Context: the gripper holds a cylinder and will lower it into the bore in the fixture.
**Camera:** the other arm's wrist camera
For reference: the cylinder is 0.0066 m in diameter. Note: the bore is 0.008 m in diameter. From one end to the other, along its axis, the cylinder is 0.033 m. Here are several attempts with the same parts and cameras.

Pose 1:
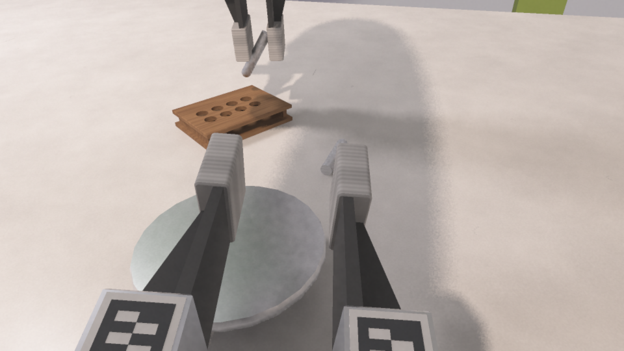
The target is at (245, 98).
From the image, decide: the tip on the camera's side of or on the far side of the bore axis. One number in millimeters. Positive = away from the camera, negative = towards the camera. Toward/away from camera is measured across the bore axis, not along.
4

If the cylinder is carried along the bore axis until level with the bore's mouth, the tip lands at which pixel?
(246, 96)

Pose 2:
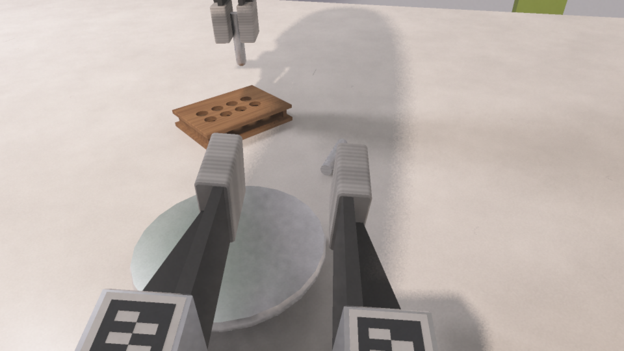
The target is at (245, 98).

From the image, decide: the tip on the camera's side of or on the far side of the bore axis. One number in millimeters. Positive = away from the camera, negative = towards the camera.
0

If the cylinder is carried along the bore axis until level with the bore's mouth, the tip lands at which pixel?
(245, 98)

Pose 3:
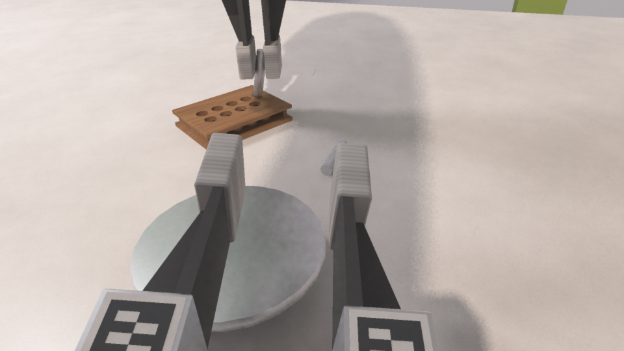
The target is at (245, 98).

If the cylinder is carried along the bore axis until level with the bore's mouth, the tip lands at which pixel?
(257, 98)

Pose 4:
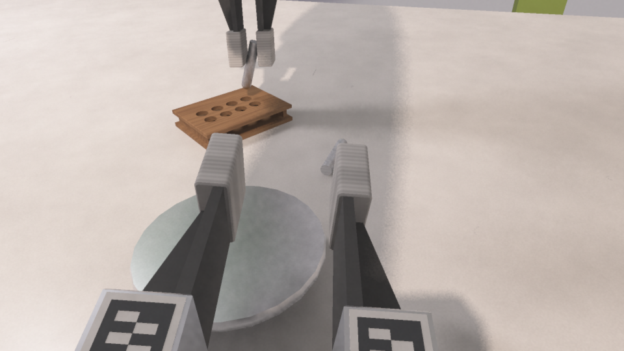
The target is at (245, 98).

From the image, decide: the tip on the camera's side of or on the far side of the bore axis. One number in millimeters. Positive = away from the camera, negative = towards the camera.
2

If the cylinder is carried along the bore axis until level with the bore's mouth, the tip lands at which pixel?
(246, 97)

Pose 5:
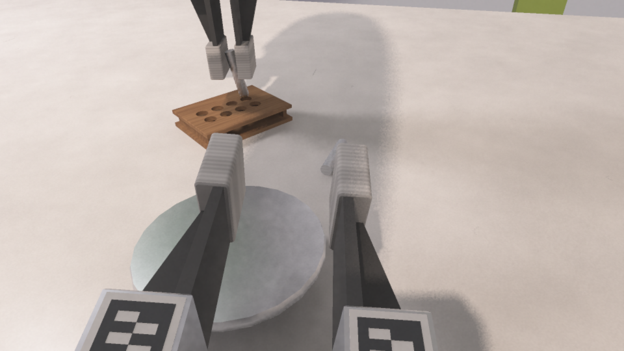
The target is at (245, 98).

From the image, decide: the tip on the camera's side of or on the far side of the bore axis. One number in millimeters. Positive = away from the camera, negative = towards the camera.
-2

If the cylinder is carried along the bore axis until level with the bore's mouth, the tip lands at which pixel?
(245, 99)

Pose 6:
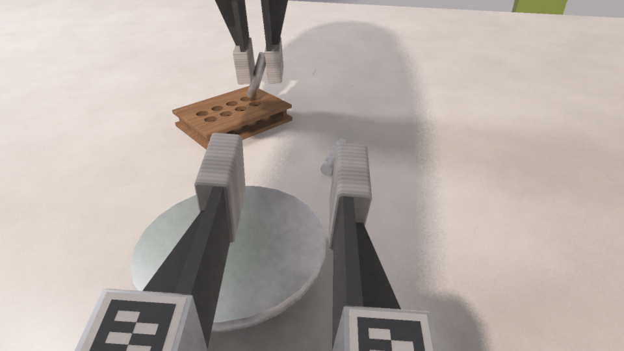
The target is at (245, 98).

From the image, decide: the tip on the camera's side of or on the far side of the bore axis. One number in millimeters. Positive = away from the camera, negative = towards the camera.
-3

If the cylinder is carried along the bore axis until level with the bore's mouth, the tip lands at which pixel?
(250, 100)

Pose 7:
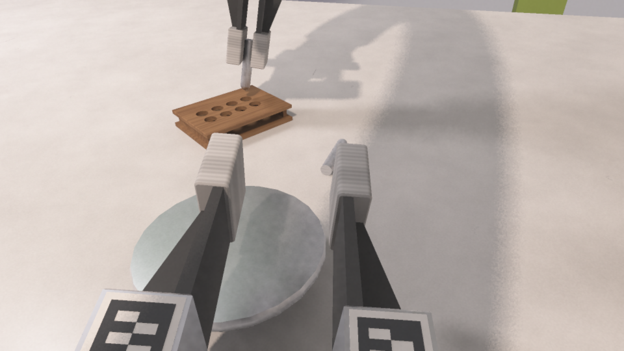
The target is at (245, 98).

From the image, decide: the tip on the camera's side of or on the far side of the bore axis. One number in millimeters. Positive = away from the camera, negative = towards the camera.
0

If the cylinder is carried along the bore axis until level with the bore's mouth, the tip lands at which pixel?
(246, 98)
